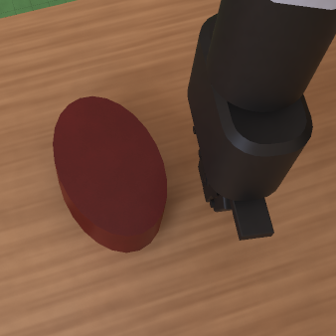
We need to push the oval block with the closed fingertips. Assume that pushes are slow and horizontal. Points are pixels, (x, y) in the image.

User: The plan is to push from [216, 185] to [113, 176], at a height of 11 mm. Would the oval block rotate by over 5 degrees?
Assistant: No
